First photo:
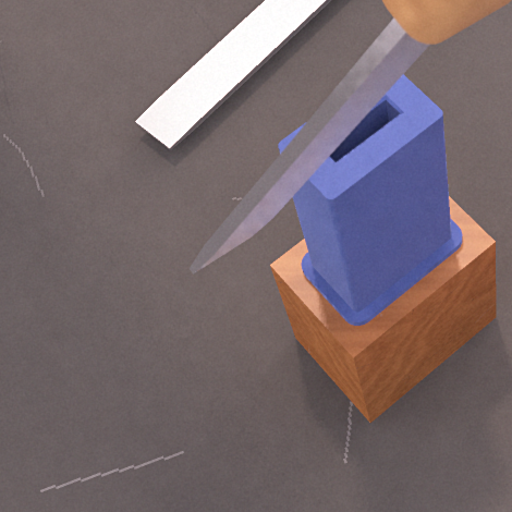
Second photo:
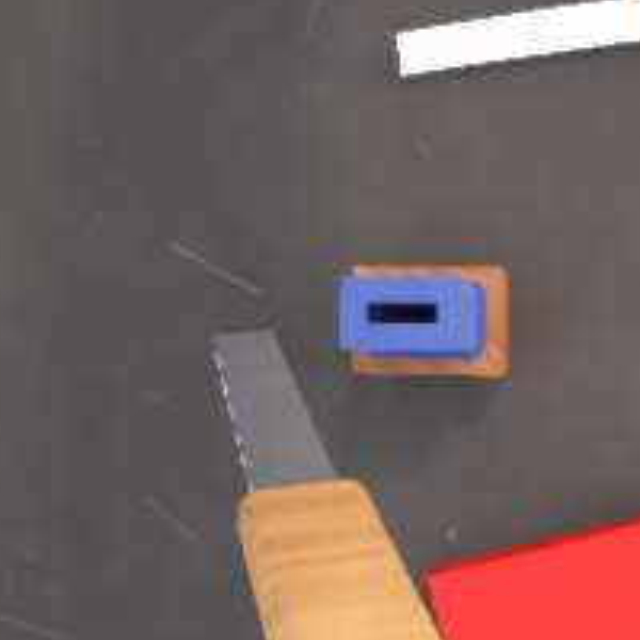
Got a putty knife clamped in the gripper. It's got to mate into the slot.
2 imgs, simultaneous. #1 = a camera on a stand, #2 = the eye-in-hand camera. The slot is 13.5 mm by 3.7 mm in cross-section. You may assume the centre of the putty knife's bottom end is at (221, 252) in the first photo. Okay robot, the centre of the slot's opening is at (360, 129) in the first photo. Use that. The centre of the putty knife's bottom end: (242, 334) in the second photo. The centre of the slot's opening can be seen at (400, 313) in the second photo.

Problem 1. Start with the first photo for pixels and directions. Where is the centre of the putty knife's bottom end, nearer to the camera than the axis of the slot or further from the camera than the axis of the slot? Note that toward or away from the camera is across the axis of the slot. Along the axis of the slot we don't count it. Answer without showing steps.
nearer

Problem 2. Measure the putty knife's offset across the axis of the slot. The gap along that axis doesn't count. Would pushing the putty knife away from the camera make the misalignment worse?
No

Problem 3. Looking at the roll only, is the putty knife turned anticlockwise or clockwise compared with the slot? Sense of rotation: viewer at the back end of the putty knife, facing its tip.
anticlockwise

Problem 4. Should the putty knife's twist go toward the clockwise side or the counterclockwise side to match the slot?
clockwise

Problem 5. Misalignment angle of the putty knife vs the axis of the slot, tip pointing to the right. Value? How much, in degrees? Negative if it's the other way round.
-29

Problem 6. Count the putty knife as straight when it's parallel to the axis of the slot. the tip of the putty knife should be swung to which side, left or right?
right

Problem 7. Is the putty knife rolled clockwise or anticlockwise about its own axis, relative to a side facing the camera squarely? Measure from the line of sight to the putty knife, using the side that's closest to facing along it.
clockwise

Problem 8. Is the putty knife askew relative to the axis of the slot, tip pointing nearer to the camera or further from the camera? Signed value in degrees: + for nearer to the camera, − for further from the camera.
-10

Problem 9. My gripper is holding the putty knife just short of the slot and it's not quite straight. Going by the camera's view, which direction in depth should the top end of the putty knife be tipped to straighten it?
Away from the camera

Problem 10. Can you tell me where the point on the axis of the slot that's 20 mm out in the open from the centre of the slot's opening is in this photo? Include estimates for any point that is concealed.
(348, 57)

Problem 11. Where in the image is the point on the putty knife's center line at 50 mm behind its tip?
(362, 90)

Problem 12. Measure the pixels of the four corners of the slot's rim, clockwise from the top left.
(320, 146), (385, 98), (400, 112), (335, 161)

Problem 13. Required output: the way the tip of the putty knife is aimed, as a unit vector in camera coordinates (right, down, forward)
[-0.44, 0.46, 0.77]

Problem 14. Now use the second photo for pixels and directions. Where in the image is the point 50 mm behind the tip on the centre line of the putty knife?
(279, 444)

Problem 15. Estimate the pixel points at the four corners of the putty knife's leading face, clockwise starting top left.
(211, 334), (271, 329), (272, 334), (212, 339)

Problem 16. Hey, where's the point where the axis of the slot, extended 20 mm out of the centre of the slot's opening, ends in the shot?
(385, 309)

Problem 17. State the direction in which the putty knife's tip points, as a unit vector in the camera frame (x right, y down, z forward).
[-0.34, -0.27, 0.90]

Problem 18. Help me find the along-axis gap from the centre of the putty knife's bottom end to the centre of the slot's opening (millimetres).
3.9 mm

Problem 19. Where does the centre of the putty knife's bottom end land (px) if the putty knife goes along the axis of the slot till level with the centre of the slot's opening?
(247, 335)

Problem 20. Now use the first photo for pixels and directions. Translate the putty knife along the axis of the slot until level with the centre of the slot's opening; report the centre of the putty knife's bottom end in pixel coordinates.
(225, 263)
